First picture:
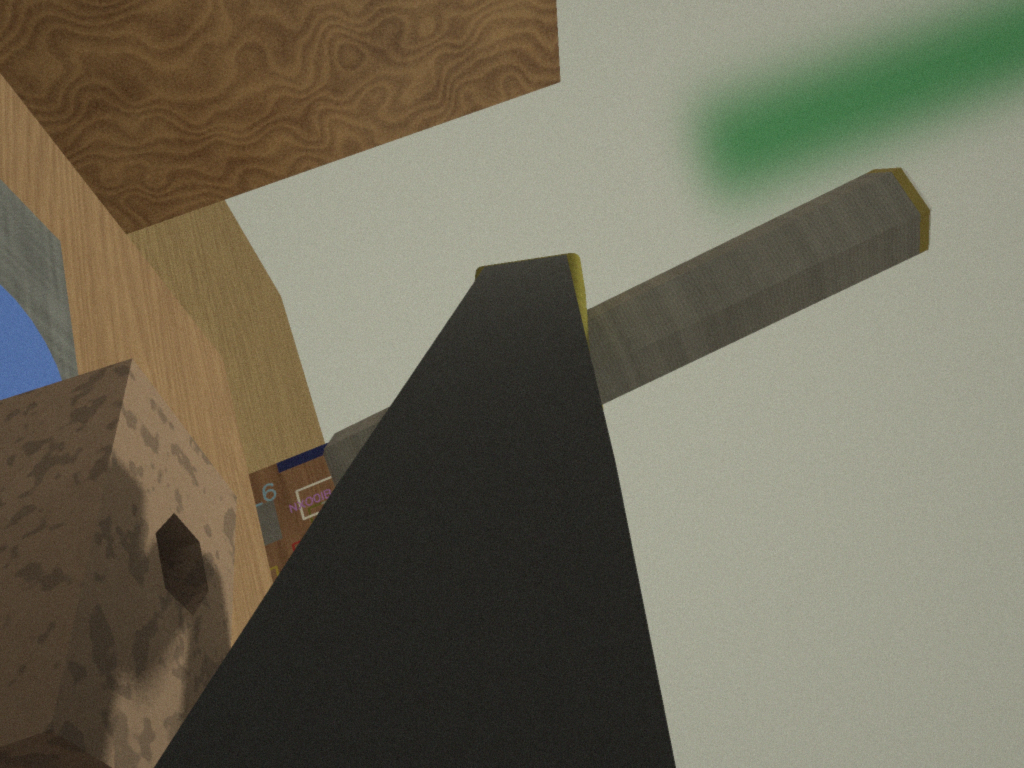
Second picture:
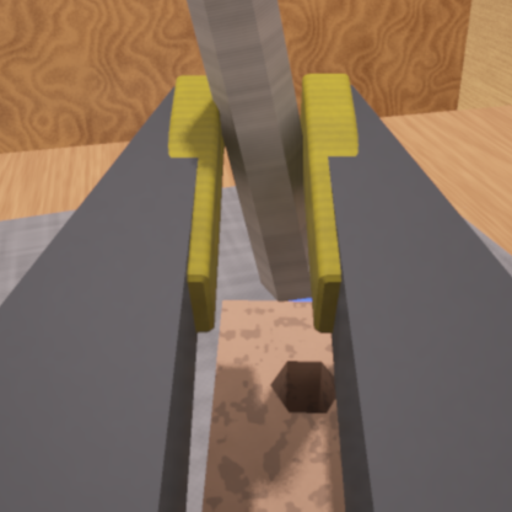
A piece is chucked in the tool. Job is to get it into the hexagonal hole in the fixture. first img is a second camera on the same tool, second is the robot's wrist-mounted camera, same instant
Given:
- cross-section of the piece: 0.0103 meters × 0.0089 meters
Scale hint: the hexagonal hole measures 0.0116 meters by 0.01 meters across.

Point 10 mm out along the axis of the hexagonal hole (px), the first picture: (272, 533)
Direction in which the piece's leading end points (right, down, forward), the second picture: [0.22, 0.86, 0.47]
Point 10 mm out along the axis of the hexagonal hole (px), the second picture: (308, 340)
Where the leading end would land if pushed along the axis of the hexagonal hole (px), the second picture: (292, 371)
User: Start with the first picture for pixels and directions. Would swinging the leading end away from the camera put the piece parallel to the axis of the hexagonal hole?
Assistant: No
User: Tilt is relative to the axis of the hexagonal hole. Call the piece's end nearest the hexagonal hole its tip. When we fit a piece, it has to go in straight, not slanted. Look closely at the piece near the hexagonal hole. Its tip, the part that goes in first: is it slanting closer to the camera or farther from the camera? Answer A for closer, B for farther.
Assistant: B
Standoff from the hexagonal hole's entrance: 19.4 mm
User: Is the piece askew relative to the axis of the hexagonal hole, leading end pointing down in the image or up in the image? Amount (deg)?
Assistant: 7° down
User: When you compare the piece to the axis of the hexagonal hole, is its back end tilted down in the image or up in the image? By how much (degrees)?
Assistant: 7° up
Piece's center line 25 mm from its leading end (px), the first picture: (547, 379)
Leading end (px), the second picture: (295, 281)
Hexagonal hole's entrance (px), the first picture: (183, 563)
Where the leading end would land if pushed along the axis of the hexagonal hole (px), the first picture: (176, 532)
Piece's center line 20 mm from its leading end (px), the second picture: (270, 168)
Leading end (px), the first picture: (345, 476)
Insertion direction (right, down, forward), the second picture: [0.02, 0.88, 0.48]
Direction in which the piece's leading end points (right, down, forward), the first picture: [-0.90, 0.43, 0.09]
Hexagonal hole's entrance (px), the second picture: (306, 385)
